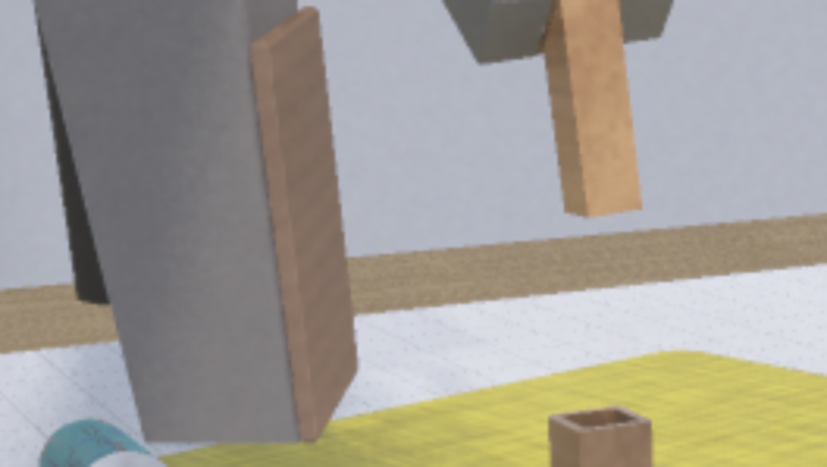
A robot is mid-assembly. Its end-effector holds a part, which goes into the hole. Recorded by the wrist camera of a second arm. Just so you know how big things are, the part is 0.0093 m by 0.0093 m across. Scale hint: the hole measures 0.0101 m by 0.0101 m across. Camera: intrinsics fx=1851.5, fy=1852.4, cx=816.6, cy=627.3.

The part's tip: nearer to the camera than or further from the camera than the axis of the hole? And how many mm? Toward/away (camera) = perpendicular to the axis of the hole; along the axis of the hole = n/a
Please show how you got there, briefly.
Tip at (603, 210), hole at (599, 418)
Gap along the axis ≈ 32.8 mm
Pushed straight in, it lands at (612, 414)
Its miss has a component of 3.1 px further from the camera
Scale that way ≈ 1.44 px/mm
Offset = 3.1 / 1.44 = 2.2 mm
Answer: 2.2 mm further
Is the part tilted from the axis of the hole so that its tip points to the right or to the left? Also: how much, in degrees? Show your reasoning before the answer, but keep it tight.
Tip at (603, 210)
30 mm back along its center line: (578, 11)
If it were straight, that would be at (594, 10)
The difference has a component of 15.7 px to the left
At about 6.62 px/mm, that's 15.7 / 6.62 = 2.4 mm
Its tail end leans asin(2.4 / 30) = 5° that way, so its tip points to the right
Answer: 5° right
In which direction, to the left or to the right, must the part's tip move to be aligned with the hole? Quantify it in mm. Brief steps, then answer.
Tip at (603, 210), hole at (599, 418)
Gap along the axis ≈ 32.8 mm
Pushed straight in, it lands at (612, 414)
Its miss has a component of 13.3 px to the right
Scale that way ≈ 6.16 px/mm
Offset = 13.3 / 6.16 = 2.2 mm
Answer: 2.2 mm left
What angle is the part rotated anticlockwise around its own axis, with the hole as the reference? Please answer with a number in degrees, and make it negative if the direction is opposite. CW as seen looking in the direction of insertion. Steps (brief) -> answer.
Across its tip, its midline runs from (576, 215) to (629, 206)
Matched to the hole, that would run from (576, 215) to (629, 206)
So it's rolled about 0°
Answer: 0
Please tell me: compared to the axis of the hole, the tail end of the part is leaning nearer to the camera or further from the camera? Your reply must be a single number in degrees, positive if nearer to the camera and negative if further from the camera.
+1
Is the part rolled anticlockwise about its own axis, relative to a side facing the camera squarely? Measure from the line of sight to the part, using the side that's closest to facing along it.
Yes
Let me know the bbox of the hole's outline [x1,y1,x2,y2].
[558, 408, 640, 428]
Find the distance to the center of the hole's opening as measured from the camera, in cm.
30.5 cm
